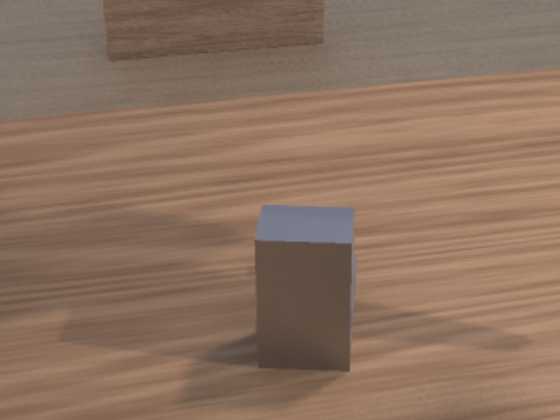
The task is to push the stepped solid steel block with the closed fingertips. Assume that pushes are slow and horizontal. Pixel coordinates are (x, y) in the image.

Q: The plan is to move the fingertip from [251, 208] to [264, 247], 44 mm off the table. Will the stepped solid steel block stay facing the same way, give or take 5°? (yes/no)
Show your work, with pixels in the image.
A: In the image, it goes mostly down.
The center of mass is at [307, 289]. Projected to the push's height, it's at [307, 245].
The push's line passes left of the center of mass.
Pushing down, left of the center of mass, turns it counterclockwise.
Answer: no
